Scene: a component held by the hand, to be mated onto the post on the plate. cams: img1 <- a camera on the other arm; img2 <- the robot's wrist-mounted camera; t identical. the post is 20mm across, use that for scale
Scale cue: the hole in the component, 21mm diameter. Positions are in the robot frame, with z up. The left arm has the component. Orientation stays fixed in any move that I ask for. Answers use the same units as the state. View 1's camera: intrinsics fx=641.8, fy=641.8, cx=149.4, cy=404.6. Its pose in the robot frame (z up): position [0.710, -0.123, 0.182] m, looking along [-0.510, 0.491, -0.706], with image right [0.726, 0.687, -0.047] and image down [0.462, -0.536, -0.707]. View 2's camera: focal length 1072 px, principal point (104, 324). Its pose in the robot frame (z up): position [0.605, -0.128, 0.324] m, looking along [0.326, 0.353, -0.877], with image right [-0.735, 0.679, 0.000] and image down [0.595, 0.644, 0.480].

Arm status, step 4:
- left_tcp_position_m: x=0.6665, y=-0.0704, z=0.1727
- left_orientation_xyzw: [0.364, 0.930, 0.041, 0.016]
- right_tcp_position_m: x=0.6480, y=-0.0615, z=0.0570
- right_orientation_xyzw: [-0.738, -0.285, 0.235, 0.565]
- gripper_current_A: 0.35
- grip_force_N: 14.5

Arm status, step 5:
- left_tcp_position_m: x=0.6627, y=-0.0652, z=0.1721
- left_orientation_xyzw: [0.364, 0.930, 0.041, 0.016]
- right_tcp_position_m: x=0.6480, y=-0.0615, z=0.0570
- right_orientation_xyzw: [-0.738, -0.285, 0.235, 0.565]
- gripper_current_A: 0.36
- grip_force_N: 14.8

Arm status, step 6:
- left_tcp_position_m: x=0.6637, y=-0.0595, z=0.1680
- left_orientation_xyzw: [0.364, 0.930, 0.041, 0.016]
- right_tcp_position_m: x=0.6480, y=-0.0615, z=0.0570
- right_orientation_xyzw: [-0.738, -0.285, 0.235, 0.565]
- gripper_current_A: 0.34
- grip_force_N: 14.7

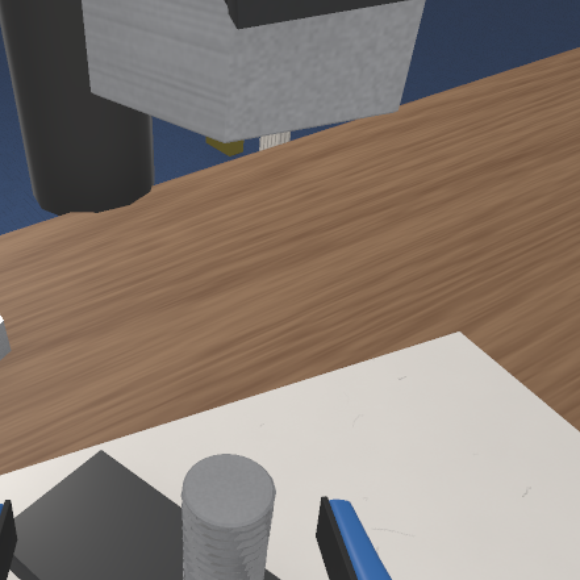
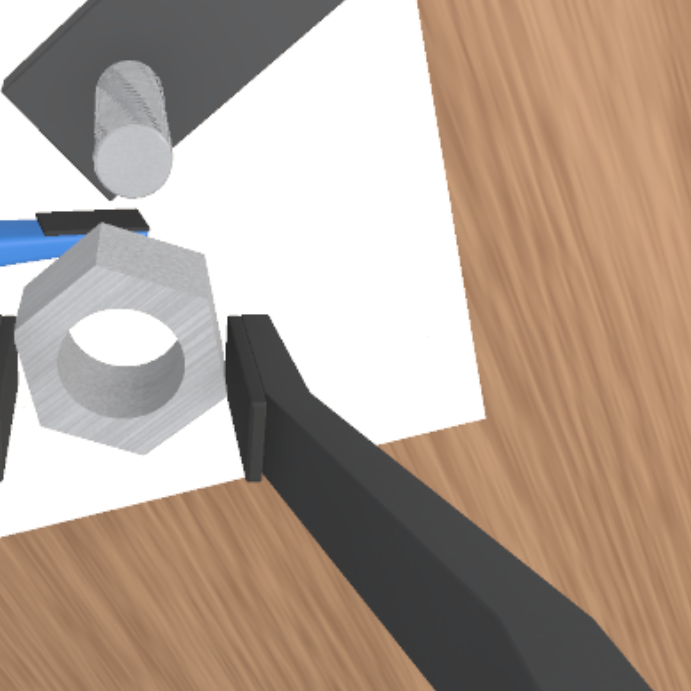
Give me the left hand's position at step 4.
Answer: x=0.6665, y=-0.0704, z=0.1727
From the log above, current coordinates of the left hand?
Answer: x=0.6637, y=-0.0595, z=0.1680
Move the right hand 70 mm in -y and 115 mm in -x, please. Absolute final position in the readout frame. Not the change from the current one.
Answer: x=0.5330, y=-0.1315, z=0.0570
